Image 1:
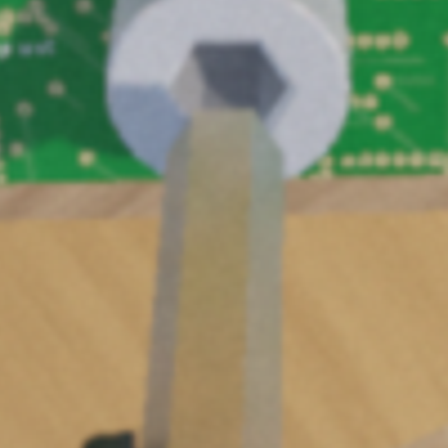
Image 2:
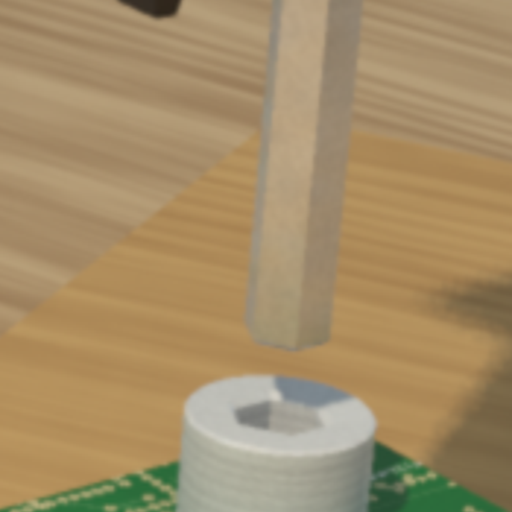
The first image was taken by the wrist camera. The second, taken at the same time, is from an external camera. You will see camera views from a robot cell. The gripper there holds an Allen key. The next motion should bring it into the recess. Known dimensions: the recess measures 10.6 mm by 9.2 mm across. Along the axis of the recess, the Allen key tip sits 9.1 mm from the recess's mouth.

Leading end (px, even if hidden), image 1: (225, 149)
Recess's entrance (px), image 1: (227, 92)
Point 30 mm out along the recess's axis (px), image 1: (219, 292)
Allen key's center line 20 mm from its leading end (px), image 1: (218, 287)
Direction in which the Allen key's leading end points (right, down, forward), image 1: [-0.01, -0.59, 0.81]
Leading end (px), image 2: (286, 336)
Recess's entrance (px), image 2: (280, 412)
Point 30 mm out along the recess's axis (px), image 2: (303, 156)
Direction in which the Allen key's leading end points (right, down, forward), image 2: [-0.12, 0.90, 0.42]
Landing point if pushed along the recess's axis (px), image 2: (279, 411)
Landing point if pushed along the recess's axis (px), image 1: (227, 94)
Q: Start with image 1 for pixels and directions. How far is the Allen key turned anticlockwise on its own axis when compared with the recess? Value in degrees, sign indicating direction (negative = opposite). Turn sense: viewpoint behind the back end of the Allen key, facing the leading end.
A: 0.0
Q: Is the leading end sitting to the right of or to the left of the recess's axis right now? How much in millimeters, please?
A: 0.0 mm
